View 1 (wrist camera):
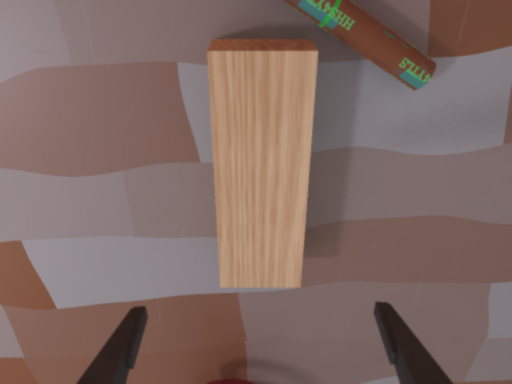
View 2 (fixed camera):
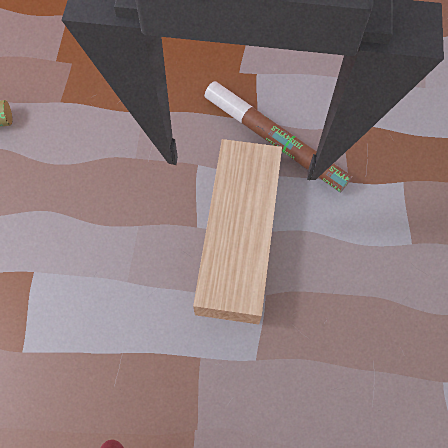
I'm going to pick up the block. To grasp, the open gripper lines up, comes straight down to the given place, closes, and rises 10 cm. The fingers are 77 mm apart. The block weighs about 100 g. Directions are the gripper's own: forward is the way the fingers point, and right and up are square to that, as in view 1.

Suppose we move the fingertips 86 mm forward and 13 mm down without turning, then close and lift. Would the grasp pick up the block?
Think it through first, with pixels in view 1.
Open fingertips: (185, 207) and (330, 204)
Their height above the table: 22 mm
Way in: clear.
The fingers overlap it by 5 mm from their tips.
Width at the pads: 46 mm
Once gripped, the pads press on it head-on.
Weight: about 100 g
Center of mass: (261, 175), 14 mm horizontally from the middle of where it's gripped
The pads can hold that.
Answer: Yes.
